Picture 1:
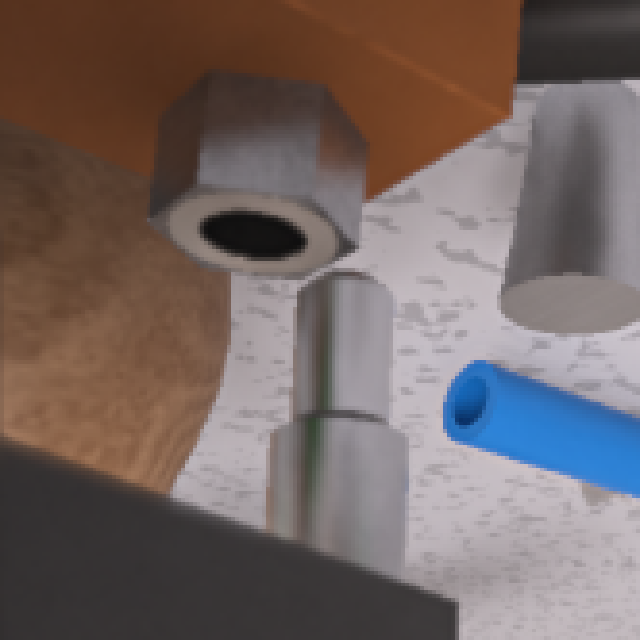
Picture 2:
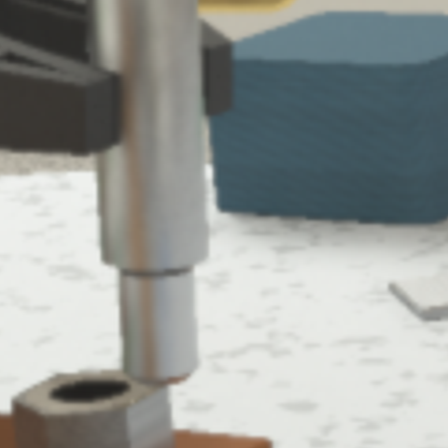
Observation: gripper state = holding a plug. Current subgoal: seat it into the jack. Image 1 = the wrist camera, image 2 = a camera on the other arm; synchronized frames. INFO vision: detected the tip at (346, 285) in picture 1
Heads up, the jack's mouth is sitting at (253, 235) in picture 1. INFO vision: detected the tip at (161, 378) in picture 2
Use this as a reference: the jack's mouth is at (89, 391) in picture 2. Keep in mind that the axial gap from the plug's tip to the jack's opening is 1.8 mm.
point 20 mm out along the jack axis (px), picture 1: (228, 466)
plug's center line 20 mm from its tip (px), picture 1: (336, 508)
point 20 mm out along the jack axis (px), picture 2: (70, 220)
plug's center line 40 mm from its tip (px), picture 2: (143, 22)
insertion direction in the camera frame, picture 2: [0.05, 0.95, 0.31]
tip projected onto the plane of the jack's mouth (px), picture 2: (162, 394)
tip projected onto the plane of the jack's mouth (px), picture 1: (348, 265)

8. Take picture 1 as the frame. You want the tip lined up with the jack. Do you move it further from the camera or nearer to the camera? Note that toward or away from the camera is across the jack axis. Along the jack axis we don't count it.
nearer

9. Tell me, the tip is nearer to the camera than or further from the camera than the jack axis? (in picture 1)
further
